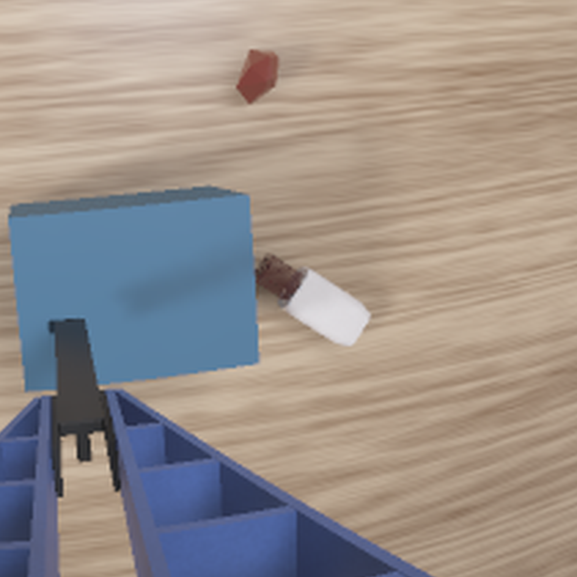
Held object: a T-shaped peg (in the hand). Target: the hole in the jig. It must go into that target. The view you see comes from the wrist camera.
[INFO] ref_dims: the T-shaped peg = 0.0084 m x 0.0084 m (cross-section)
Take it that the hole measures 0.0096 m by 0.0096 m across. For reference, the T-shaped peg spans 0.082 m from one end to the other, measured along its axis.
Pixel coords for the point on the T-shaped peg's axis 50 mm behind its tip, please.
(77, 388)
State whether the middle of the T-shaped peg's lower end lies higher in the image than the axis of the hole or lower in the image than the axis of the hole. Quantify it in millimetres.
higher, 4 mm
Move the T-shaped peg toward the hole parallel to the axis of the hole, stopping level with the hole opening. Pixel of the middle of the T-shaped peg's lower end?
(68, 322)
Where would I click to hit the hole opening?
(65, 334)
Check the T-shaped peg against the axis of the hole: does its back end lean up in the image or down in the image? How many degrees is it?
0°
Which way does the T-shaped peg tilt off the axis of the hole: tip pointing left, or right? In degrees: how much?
right, 2°
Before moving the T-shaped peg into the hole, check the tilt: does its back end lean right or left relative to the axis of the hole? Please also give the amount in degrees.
left, 2°
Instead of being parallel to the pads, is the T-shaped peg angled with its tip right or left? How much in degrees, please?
0°
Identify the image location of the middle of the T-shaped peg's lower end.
(71, 333)
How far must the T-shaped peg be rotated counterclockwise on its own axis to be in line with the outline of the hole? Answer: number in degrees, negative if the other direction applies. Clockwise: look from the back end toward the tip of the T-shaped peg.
-1
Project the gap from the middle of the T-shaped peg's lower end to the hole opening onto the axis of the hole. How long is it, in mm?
Hard to tell when looking along the axis: roughly 9 to 34 mm. A side view would help.
